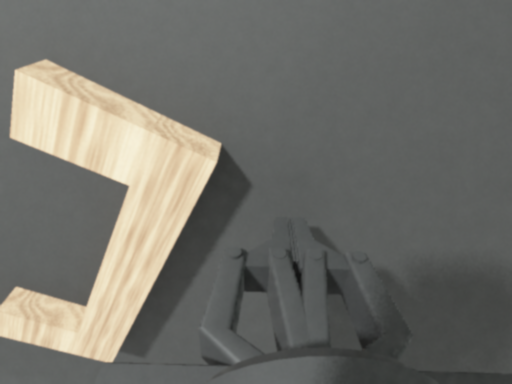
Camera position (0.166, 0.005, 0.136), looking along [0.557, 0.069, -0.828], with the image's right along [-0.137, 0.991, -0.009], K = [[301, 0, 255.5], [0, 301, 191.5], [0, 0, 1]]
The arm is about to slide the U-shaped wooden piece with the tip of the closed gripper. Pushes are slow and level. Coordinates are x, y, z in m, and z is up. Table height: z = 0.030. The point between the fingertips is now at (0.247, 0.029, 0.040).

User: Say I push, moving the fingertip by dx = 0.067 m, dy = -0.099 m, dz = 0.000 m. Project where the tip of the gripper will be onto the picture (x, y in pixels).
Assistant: (76, 305)

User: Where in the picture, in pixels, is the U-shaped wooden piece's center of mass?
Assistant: (107, 262)

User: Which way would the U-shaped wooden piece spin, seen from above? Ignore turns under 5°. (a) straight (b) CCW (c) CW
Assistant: c

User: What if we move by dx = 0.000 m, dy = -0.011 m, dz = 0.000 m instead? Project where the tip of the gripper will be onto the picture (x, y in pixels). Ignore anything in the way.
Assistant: (262, 226)

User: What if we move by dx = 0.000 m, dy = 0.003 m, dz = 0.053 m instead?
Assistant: (315, 359)

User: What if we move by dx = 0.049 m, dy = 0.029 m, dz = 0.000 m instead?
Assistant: (325, 307)

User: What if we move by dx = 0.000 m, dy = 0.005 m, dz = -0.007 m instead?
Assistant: (297, 219)

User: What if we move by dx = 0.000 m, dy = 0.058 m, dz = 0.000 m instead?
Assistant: (421, 244)
